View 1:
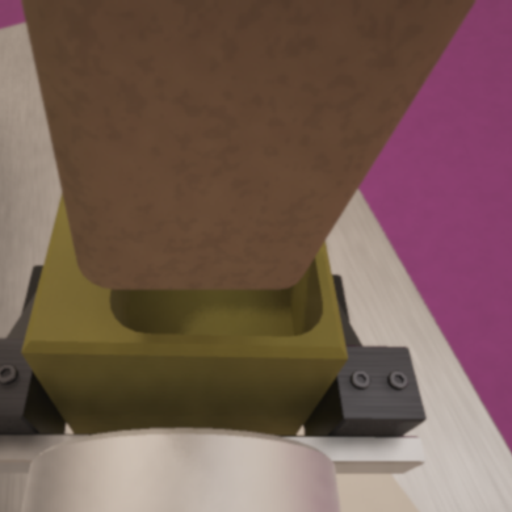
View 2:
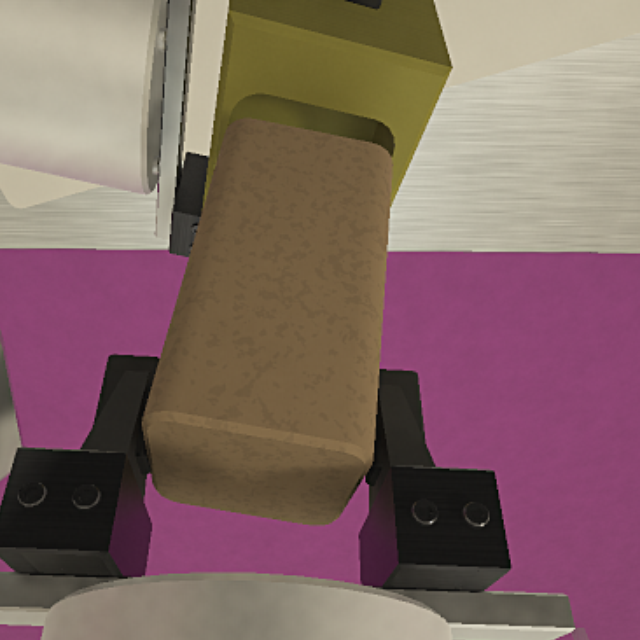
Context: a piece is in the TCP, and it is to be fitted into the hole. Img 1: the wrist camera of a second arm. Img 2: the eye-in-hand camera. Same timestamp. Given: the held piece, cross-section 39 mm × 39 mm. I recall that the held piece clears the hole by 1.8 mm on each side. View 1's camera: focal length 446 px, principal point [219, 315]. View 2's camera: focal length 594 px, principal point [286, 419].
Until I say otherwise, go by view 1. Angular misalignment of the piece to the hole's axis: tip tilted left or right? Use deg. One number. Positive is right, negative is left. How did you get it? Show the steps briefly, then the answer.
Tip at [190, 201]
30 mm back along its center line: [215, 41]
If it were straight, that would be at [194, 25]
The difference has a component of 23.2 px right
At about 7.88 px/mm, that's 23.2 / 7.88 = 2.9 mm
Its tail end leans asin(2.9 / 30) = 6° that way, so its tip points left
Final answer: -6

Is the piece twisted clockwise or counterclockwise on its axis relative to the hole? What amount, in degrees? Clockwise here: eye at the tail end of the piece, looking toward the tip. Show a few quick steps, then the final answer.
Across its tip, its midline runs from [87, 197] to [285, 204]
Matched to the hole, that would run from [88, 189] to [286, 211]
So it's rolled about 5° counterclockwise
Final answer: 5° counterclockwise

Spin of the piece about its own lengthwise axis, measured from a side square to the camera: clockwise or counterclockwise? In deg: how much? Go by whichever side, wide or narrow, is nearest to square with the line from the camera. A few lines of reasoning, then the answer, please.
Across its tip, its midline runs from [87, 197] to [285, 204]
Square to the camera, that would run from [90, 182] to [286, 218]
So it's rolled about 11° counterclockwise
Final answer: 11° counterclockwise

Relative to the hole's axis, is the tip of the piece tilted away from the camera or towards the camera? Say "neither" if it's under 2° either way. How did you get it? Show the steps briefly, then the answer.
If it were straight, the piece would be seen about 47° from end-on
It's seen about 41° from end-on
Its tail end leans 47 - 41 = 6° towards the camera, so its tip points away from the camera
Final answer: Away

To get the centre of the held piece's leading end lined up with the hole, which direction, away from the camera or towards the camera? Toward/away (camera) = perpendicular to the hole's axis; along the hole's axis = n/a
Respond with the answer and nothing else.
Away

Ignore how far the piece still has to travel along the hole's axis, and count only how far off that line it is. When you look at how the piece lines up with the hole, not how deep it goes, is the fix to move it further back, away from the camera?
Yes

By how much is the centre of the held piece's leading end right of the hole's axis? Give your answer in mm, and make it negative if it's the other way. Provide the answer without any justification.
-5.9

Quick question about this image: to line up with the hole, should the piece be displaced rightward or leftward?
It should be displaced rightward.

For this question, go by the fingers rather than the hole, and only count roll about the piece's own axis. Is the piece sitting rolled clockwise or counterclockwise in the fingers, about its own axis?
Clockwise

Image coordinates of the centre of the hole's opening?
[217, 249]

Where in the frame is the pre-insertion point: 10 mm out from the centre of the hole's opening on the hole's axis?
[220, 215]

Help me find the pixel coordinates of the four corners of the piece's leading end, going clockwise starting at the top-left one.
[91, 123], [271, 136], [301, 287], [83, 286]

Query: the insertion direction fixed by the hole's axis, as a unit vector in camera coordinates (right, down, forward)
[-0.07, 0.54, 0.84]

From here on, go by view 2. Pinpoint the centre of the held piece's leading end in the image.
[300, 198]

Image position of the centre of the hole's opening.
[300, 182]

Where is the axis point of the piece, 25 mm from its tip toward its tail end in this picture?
[287, 272]

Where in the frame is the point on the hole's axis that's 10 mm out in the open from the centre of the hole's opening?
[300, 206]

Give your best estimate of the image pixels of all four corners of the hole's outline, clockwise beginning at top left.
[234, 86], [404, 126], [351, 256], [212, 230]

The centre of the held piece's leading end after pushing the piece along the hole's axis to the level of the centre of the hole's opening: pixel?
[300, 162]

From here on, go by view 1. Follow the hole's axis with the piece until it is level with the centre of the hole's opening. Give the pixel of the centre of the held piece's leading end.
[189, 254]

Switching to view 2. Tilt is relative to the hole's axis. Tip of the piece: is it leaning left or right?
Right.

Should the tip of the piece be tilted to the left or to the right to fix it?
The tip should be tilted to the left.

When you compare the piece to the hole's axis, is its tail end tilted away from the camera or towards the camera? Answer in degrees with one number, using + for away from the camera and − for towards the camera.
4
